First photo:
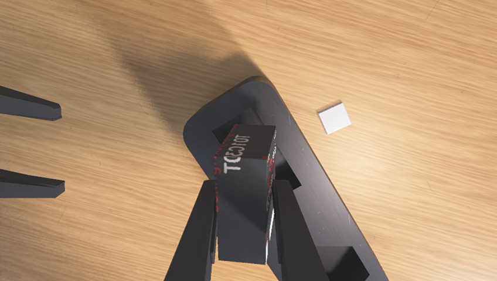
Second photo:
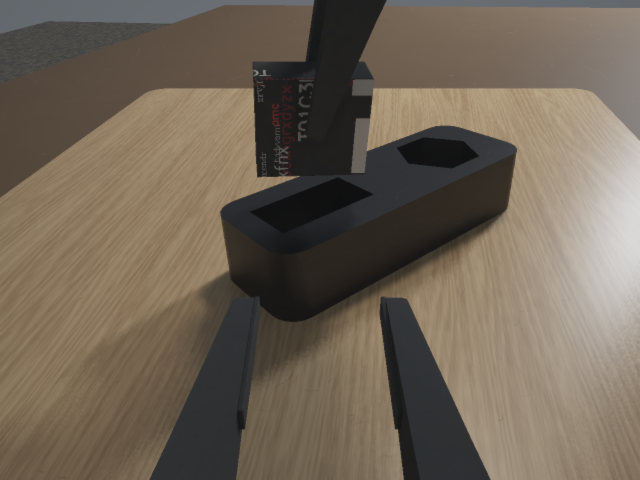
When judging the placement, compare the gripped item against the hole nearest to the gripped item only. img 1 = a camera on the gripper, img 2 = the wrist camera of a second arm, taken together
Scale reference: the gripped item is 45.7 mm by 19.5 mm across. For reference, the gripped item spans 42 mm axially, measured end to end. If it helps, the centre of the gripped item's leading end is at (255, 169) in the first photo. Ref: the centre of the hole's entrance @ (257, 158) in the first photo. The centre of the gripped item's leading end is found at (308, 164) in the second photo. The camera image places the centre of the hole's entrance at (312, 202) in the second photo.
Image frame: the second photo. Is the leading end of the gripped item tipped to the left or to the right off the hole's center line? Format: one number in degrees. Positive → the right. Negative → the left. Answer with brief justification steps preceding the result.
Leading end at (308, 164)
30 mm back along its center line: (311, 99)
If it were straight, that would be at (305, 96)
The difference has a component of 5.9 px to the right
At about 2.46 px/mm, that's 5.9 / 2.46 = 2.4 mm
Its back end leans asin(2.4 / 30) = 5° that way, so its leading end points to the left
So: -5
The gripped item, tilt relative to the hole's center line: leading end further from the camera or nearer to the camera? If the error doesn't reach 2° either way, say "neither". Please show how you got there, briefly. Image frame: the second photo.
If it were straight, the gripped item would be seen about 66° from end-on
It's seen about 60° from end-on
Its back end leans 66 - 60 = 6° nearer to the camera, so its leading end points further from the camera
So: further
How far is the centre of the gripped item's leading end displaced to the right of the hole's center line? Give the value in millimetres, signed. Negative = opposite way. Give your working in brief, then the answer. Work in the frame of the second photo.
Leading end at (308, 164), hole at (312, 202)
Gap along the axis ≈ 19.3 mm
Pushed straight in, it lands at (311, 203)
Its miss has a component of 1.9 px to the left
Scale that way ≈ 2.19 px/mm
Offset = 1.9 / 2.19 = 0.9 mm
So: -0.9
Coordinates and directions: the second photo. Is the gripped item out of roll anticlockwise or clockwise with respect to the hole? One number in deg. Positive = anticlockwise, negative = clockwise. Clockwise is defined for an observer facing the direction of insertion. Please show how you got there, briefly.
Across its leading end, its midline runs from (256, 166) to (360, 163)
Matched to the hole, that would run from (265, 180) to (348, 150)
So it's rolled about 32° clockwise
So: -32
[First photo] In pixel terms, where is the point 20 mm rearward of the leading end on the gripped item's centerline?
(249, 187)
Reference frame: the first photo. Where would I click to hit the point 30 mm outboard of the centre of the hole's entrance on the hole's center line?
(256, 178)
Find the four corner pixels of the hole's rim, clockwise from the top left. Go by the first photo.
(211, 131), (252, 106), (302, 185), (262, 207)
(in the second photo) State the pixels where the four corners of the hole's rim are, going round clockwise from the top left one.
(249, 211), (337, 177), (374, 194), (283, 233)
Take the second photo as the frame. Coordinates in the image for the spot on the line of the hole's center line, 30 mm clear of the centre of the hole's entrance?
(309, 140)
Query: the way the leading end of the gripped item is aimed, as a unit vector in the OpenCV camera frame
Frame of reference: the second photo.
[-0.04, 0.79, 0.61]
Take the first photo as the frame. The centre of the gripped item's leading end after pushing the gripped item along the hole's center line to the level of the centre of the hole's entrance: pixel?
(256, 157)
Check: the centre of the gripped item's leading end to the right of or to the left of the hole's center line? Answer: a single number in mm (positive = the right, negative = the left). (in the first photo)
-0.8
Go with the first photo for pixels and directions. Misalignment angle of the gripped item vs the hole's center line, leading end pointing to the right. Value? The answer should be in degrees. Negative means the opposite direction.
6
